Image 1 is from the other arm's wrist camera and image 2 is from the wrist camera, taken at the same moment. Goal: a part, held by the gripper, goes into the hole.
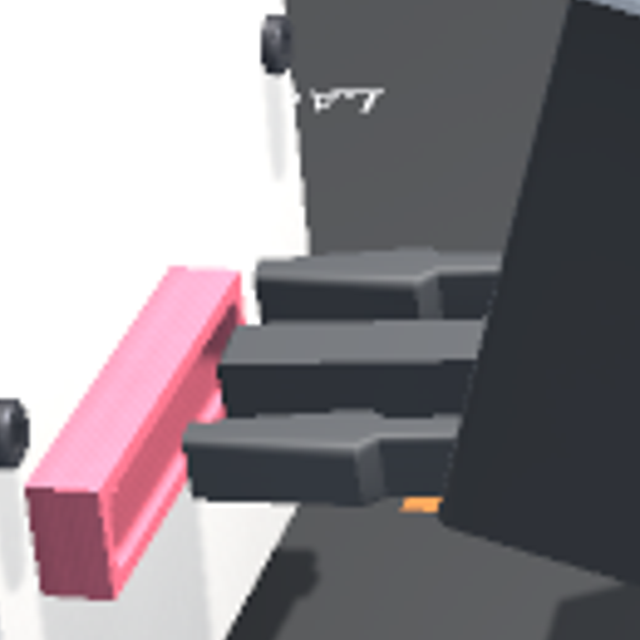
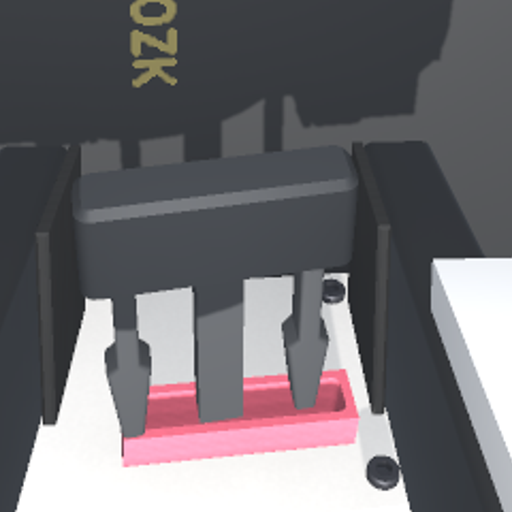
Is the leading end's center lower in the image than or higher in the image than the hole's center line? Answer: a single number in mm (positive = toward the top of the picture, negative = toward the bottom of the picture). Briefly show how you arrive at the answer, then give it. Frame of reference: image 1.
Leading end at (227, 376), hole at (179, 429)
Gap along the axis ≈ 2.8 mm
Pushed straight in, it lands at (190, 373)
Its miss has a component of 56.6 px toward the top of the picture
Scale that way ≈ 14.11 px/mm
Offset = 56.6 / 14.11 = 4.0 mm
So: 4.0

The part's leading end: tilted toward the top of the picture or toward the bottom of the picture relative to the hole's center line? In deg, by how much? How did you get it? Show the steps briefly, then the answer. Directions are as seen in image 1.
Leading end at (227, 376)
10 mm back along its center line: (363, 373)
If it were straight, that would be at (361, 384)
The difference has a component of 11.7 px toward the top of the picture
At about 14.25 px/mm, that's 11.7 / 14.25 = 0.8 mm
Its rear end leans asin(0.8 / 10) = 5° that way, so its leading end points toward the bottom of the picture
So: 5° down

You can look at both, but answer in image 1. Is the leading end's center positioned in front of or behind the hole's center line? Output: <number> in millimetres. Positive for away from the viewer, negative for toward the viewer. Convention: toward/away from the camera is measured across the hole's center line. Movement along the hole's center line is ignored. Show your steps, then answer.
Image 1: leading end at (227, 376), hole at (179, 429)
Image 2: leading end at (218, 406), hole at (240, 403)
Let g be the gap along the axis, d the offset away from image 1's camera, and s the offset downward in image 1
s ≈ -4.0 mm
In image 1 it looks 3.3 mm out along the axis: 0.95 g + 0.32 d = 3.3
In image 2 it looks -2.9 mm across the axis (right is positive): -0.96 d + 0.29 s = -2.9
Solving: g = 2.9 mm, d = 1.8 mm
So: 1.8

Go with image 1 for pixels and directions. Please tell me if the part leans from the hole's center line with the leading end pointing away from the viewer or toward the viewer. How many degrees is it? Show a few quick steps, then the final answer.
Leading end at (227, 376)
10 mm back along its center line: (363, 373)
If it were straight, that would be at (361, 384)
The difference has a component of 1.5 px away from the viewer
At about 3.79 px/mm, that's 1.5 / 3.79 = 0.4 mm
Its rear end leans asin(0.4 / 10) = 2° that way, so its leading end points toward the viewer
So: 2° toward

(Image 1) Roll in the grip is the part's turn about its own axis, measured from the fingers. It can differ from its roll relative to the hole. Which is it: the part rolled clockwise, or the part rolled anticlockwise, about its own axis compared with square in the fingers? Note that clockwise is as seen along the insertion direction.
anticlockwise
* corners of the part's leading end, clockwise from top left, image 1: (260, 256), (271, 317), (192, 503), (180, 440)
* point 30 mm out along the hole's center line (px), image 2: (257, 241)
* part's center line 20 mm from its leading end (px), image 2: (217, 306)
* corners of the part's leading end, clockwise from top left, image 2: (120, 406), (308, 376), (315, 406), (122, 439)
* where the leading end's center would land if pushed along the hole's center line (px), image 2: (217, 420)
